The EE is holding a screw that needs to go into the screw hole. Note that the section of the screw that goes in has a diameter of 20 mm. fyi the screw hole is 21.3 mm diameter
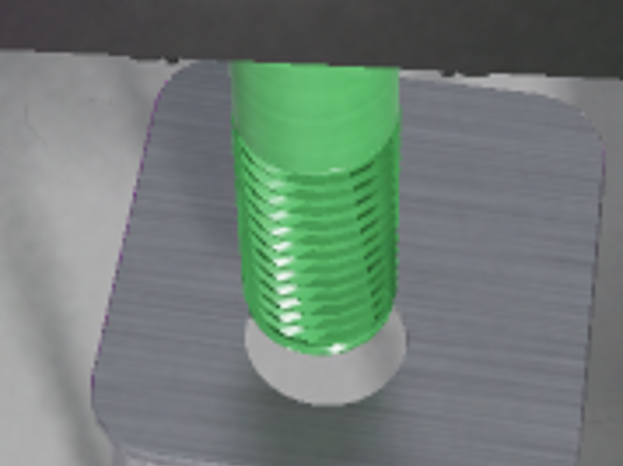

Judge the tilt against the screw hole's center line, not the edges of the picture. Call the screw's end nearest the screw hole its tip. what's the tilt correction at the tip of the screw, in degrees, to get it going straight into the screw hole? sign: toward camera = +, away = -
+3°

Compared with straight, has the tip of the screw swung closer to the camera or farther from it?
farther

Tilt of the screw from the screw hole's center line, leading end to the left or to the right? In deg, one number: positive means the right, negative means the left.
2
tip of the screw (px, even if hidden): x=319, y=291
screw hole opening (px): x=325, y=334
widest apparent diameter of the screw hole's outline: 162 px
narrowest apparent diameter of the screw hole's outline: 137 px
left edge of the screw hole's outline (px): x=244, y=331
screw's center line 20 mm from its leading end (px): x=317, y=205
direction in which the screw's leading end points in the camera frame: [0.06, 0.64, 0.77]
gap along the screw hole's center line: 10 mm
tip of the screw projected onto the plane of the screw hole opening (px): x=318, y=336
